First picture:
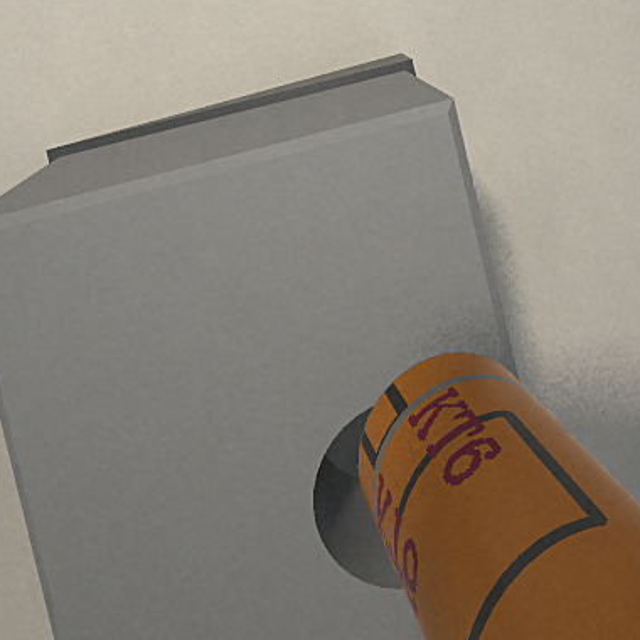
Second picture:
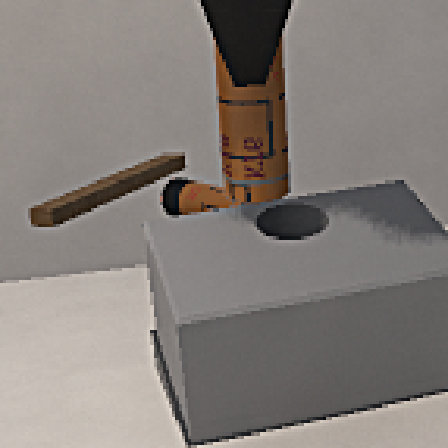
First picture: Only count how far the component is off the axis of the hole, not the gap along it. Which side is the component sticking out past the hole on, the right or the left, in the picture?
right
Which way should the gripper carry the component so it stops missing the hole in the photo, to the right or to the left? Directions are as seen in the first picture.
It should carry it to the left.
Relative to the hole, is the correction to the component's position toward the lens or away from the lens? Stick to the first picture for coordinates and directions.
Away from the lens
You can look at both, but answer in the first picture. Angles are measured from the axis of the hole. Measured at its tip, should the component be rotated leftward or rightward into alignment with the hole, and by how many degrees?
Rightward, 9°
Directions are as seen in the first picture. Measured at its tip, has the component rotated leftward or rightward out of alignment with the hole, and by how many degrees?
Leftward, 9°
